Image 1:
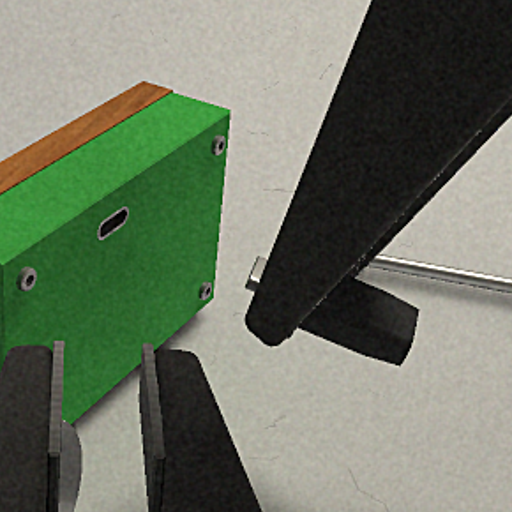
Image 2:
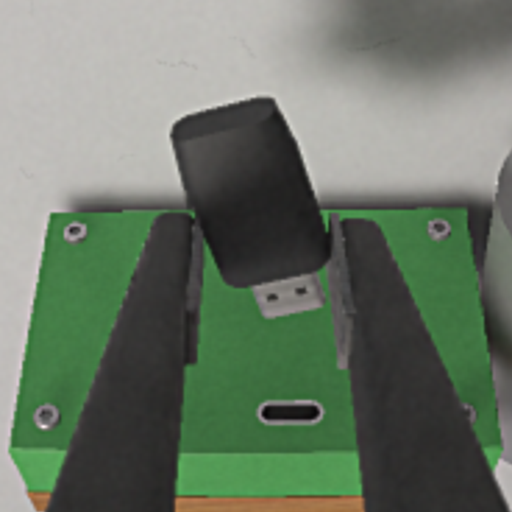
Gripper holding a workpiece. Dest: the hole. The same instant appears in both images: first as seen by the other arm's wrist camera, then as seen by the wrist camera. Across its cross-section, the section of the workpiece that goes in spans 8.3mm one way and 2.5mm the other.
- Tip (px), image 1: (251, 271)
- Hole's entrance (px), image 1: (113, 223)
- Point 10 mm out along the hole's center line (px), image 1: (159, 240)
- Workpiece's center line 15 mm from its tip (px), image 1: (335, 306)
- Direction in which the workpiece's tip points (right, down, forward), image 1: [-0.91, -0.39, 0.11]
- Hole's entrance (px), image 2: (290, 412)
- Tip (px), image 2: (294, 307)
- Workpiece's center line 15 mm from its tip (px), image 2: (258, 212)
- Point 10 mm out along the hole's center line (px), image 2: (290, 377)
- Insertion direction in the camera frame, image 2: [0.02, 0.69, 0.72]
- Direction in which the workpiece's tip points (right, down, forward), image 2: [0.29, 0.81, 0.50]
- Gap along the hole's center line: 28.4 mm
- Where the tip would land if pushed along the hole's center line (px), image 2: (293, 418)
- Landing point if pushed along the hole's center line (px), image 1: (111, 219)

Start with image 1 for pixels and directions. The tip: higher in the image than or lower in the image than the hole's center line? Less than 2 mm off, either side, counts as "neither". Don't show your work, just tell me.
neither

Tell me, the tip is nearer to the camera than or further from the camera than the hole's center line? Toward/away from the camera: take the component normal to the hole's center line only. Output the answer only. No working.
Nearer

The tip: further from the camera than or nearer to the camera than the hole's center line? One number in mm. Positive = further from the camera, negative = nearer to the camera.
-1.0

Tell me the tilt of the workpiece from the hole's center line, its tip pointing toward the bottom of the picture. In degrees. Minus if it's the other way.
-2

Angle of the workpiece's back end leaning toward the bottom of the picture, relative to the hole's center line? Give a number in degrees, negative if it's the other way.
2

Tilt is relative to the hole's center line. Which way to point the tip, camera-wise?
Away from the camera.

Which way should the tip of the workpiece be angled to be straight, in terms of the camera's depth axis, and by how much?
Away from the camera, 21°

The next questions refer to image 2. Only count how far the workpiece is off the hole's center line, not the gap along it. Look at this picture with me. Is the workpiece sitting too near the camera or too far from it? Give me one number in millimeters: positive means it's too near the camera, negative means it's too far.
+1.0 mm

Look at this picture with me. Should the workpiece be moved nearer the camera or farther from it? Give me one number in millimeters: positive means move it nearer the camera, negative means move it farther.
-1.0 mm
